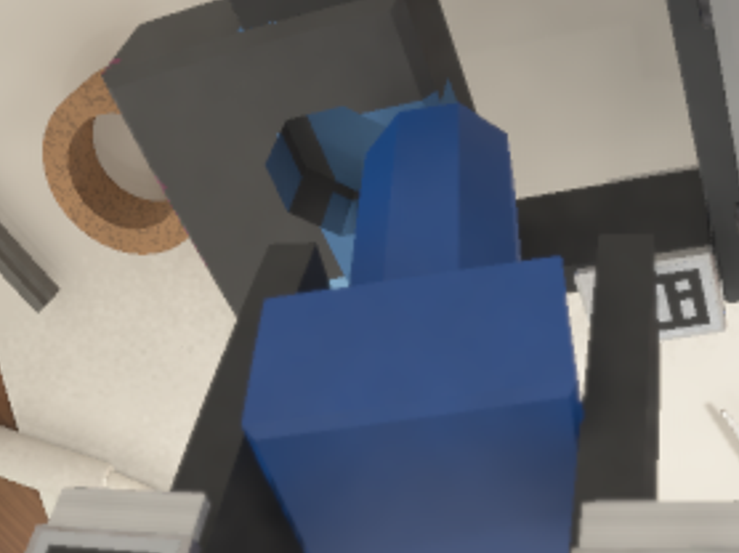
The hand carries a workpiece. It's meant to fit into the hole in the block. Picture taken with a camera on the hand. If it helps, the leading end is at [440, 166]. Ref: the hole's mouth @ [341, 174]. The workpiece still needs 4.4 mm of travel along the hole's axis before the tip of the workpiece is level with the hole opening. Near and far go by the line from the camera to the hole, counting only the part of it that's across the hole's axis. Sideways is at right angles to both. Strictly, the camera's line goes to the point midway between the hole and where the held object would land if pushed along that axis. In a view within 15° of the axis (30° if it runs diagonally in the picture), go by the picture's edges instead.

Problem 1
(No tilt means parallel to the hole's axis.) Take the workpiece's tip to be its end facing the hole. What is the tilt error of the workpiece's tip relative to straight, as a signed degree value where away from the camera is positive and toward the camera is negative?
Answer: +5°

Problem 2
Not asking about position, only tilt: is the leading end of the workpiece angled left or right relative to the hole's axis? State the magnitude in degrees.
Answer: 6° left

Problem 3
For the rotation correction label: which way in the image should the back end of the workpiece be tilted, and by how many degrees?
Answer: Left, 6°

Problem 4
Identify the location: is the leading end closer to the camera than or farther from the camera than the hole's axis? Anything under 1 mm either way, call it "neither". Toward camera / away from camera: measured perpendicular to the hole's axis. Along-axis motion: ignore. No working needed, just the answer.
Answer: Closer

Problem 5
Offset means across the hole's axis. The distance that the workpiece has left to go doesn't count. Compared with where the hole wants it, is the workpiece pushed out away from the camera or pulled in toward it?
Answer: Pulled in
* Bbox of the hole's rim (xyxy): [267, 108, 417, 235]
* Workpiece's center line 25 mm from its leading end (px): [438, 281]
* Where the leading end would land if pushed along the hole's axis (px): [444, 148]
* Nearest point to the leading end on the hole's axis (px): [335, 192]
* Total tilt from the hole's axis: 7°
